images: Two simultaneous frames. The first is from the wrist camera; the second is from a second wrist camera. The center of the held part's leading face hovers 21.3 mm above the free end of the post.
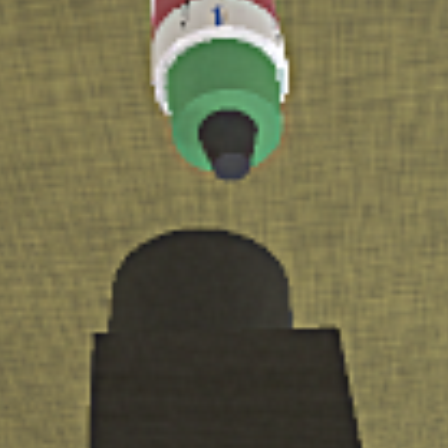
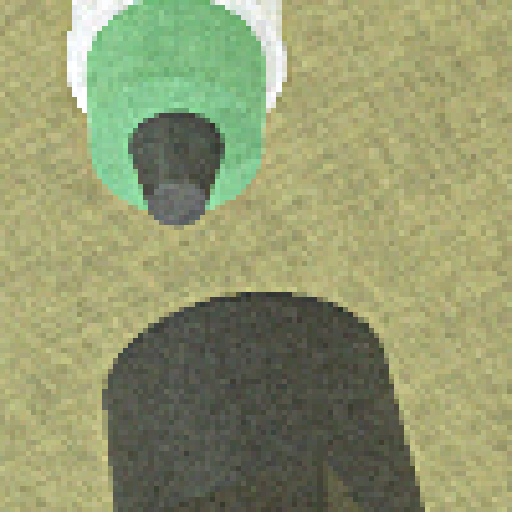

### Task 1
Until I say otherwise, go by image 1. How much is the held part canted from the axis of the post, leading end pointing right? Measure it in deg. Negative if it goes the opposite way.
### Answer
3

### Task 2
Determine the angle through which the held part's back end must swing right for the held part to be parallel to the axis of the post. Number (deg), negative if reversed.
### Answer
3

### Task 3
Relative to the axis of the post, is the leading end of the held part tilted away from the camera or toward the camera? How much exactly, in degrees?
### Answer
6 deg away

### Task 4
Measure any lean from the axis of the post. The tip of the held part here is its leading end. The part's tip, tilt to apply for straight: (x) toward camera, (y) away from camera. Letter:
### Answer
x

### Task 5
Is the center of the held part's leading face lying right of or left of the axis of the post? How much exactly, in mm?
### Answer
4.9 mm left

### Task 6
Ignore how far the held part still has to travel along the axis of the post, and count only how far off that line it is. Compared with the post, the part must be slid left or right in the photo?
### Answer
Right
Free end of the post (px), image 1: [231, 167]
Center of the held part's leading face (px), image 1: [200, 293]
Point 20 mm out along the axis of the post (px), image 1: [244, 286]
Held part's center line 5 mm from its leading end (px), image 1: [200, 325]
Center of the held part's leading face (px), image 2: [245, 385]
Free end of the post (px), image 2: [177, 204]
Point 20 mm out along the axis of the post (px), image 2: [178, 392]
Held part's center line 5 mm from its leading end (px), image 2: [255, 443]
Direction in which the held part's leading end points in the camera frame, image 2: [-0.11, -0.74, 0.66]
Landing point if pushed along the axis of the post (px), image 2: [235, 184]
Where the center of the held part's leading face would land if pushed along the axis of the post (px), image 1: [191, 166]

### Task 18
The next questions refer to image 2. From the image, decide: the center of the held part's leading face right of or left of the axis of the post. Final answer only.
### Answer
Right
